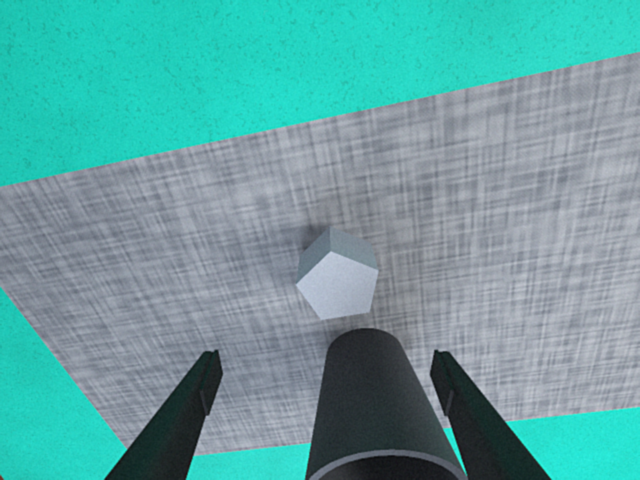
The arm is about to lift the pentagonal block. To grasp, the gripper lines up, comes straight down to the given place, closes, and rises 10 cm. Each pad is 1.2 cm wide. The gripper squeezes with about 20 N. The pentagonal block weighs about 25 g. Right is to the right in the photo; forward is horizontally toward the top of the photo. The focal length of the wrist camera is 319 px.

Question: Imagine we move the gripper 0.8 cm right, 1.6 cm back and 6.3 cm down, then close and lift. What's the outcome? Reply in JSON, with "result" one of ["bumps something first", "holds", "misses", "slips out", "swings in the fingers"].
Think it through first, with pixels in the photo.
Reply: Open fingertips: (271, 293) and (407, 292)
Their height above the table: 0.8 cm
Way in: clear.
The fingers overlap it by 2.0 cm from their tips.
Width at the pads: 2.8 cm
Once gripped, the pads press on it about 20° from head-on.
Weight: about 25 g
Center of mass: (337, 272), 1.5 cm horizontally from the middle of where it's gripped
The pads can hold that.
Answer: {"result": "holds"}

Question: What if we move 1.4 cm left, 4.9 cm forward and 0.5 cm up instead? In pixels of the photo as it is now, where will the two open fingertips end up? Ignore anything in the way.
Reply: (141, 244) and (413, 243)

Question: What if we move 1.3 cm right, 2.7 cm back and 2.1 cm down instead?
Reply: (271, 368) and (437, 368)
